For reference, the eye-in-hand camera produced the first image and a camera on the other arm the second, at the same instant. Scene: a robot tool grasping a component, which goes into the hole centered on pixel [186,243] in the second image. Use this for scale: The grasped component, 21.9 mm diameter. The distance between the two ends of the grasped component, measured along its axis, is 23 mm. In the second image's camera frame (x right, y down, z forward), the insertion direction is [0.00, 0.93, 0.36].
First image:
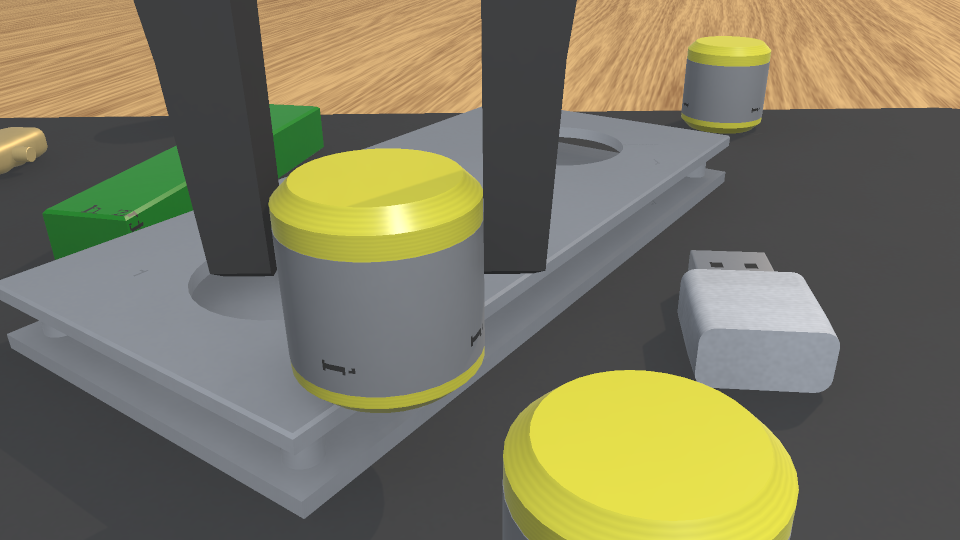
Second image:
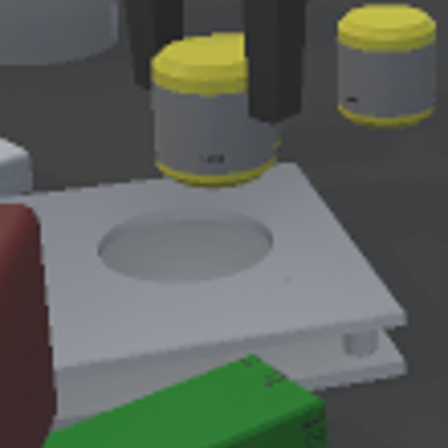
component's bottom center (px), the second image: (216, 169)
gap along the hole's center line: 0 mm

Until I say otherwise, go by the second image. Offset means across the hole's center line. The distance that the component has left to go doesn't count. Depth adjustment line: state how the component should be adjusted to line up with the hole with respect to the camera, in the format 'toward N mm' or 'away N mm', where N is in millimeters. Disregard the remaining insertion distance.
toward 30 mm

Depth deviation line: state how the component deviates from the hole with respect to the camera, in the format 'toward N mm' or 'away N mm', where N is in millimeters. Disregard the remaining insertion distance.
away 30 mm
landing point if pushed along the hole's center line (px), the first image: (390, 367)
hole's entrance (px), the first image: (292, 271)
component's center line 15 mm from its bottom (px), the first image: (381, 247)
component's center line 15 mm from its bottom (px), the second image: (214, 93)
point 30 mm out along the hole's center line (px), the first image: (265, 62)
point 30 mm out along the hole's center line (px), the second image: (177, 72)
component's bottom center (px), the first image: (390, 366)
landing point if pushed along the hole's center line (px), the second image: (216, 171)
